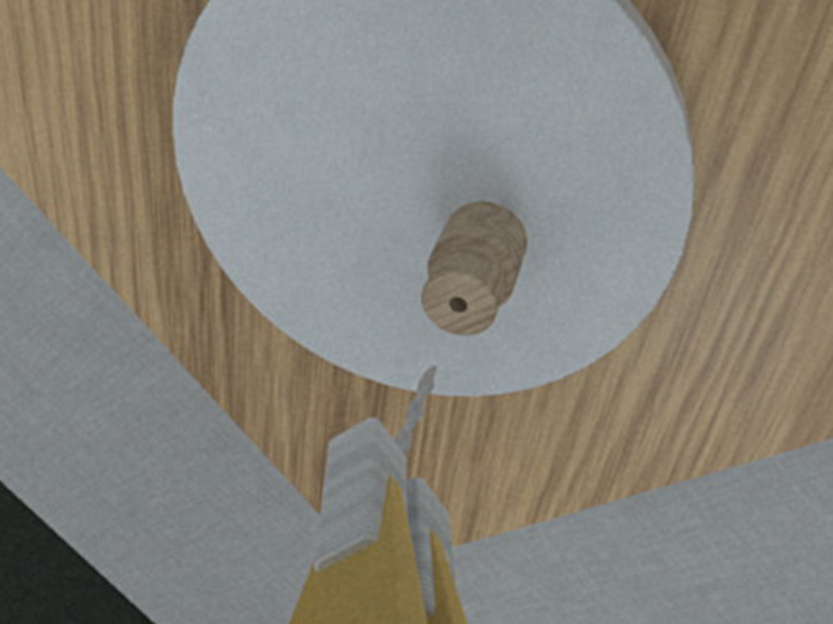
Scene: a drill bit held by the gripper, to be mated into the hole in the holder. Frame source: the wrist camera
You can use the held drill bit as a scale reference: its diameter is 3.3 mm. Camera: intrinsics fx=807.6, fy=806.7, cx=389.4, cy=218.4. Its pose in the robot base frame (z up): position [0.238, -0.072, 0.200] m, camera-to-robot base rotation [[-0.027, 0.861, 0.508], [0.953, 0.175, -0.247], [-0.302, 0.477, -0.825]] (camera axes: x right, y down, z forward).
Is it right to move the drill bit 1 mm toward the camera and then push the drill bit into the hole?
Not yet. That move goes the wrong way. Move the drill bit 1 mm away from the camera. Then guide it straight in.
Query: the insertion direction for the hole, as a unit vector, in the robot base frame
[0.00, 0.00, -1.00]
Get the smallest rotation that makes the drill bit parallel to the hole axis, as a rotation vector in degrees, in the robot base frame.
[0, 0, 0]
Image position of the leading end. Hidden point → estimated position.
(432, 370)
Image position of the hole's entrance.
(458, 305)
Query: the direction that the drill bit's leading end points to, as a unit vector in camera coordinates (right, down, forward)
[0.30, -0.48, 0.82]
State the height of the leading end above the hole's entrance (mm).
25
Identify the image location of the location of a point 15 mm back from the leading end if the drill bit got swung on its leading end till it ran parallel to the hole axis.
(412, 419)
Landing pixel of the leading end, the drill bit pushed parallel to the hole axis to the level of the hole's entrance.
(459, 303)
